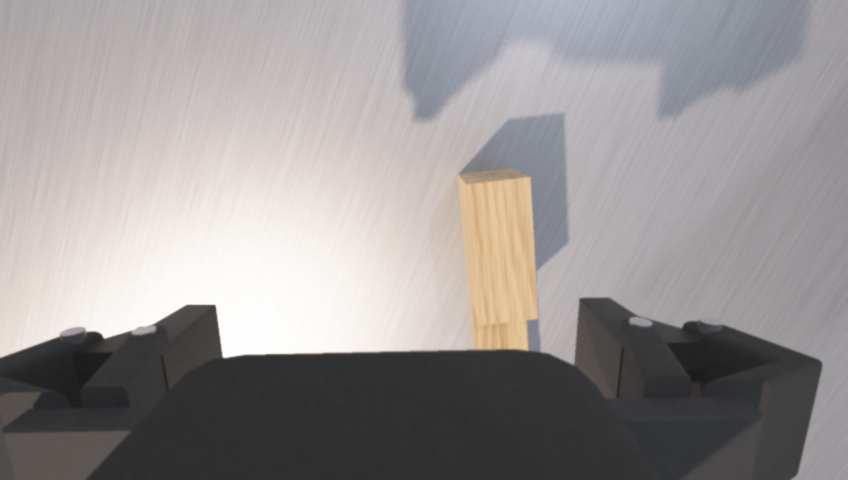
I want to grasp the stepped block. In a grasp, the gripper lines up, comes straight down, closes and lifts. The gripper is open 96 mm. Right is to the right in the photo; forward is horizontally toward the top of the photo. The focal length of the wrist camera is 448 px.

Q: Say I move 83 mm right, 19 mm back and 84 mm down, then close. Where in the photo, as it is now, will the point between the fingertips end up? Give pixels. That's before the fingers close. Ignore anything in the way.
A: (586, 293)

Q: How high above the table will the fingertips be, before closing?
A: 22 mm

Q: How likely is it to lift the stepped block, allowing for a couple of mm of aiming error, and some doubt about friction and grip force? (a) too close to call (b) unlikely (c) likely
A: b

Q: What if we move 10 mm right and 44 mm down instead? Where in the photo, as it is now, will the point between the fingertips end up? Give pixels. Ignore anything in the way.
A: (431, 284)

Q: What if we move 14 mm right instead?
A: (450, 339)

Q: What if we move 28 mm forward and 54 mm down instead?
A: (404, 203)

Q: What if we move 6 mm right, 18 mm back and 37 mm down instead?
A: (420, 336)

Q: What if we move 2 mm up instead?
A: (399, 343)

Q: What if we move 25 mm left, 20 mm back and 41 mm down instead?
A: (336, 339)

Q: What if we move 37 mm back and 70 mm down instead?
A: (407, 342)

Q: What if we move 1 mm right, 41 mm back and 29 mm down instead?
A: (408, 407)
